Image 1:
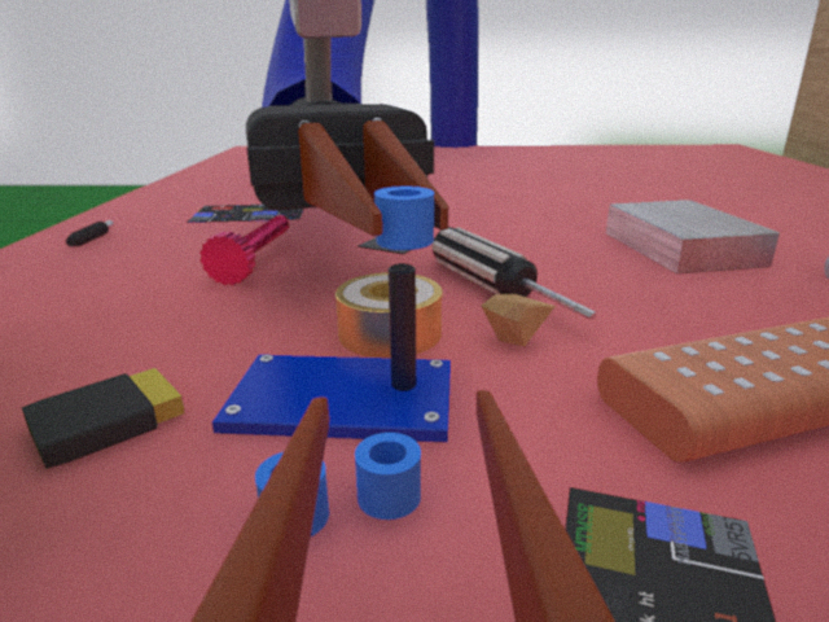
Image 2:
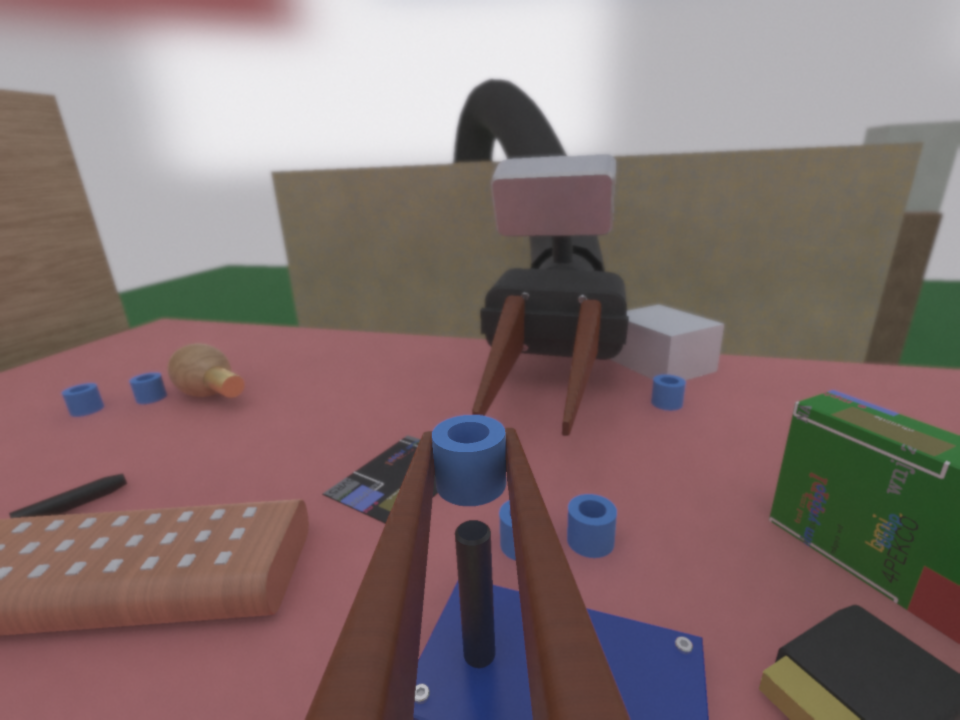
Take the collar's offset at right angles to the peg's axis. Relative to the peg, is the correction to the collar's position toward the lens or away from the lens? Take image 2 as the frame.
Toward the lens

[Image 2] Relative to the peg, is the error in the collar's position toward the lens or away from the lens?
Away from the lens
